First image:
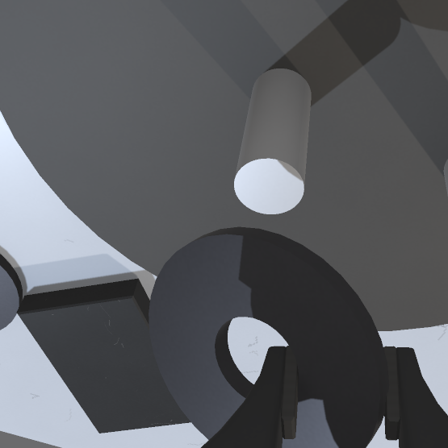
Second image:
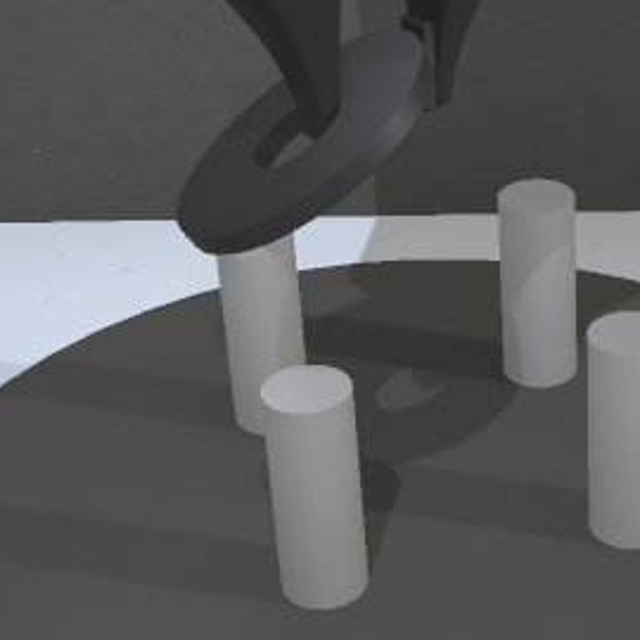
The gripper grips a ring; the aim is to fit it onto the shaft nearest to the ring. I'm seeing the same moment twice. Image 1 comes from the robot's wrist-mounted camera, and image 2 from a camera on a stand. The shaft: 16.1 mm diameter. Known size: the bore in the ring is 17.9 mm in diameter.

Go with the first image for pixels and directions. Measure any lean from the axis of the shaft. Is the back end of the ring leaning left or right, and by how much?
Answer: Left, 28.9°

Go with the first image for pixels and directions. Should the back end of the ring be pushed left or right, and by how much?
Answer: Right, 28.9°

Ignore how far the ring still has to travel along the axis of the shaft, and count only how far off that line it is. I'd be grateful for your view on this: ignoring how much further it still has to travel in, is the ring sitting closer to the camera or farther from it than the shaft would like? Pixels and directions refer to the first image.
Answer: farther

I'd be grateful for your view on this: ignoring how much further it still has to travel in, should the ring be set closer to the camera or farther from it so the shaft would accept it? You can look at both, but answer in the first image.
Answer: closer

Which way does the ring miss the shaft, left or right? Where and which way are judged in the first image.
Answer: right

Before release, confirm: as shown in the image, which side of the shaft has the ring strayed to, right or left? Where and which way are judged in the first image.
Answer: Right

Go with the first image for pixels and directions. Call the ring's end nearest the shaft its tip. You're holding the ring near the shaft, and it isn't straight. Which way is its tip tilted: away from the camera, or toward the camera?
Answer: away

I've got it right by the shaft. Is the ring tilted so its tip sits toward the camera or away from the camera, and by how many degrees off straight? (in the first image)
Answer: Tip away from the camera, 13.3°

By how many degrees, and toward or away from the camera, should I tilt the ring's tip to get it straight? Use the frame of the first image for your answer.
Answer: 13.3 degrees, toward the camera.
